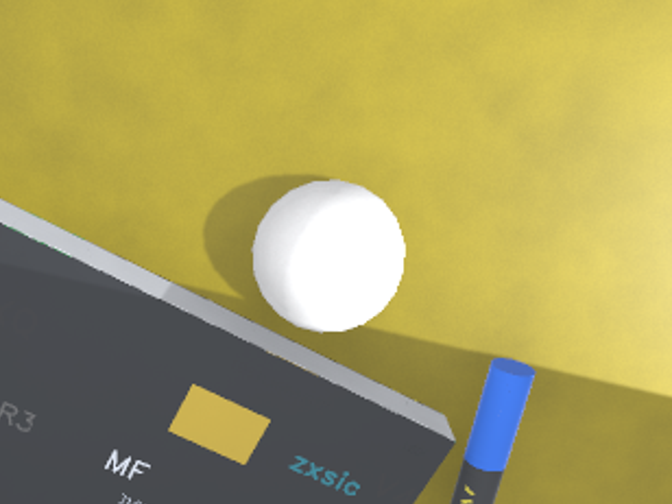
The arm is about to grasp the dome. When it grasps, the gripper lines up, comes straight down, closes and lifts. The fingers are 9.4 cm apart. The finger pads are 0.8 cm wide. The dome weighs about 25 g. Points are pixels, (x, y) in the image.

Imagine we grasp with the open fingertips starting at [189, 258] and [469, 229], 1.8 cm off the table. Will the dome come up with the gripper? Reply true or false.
false
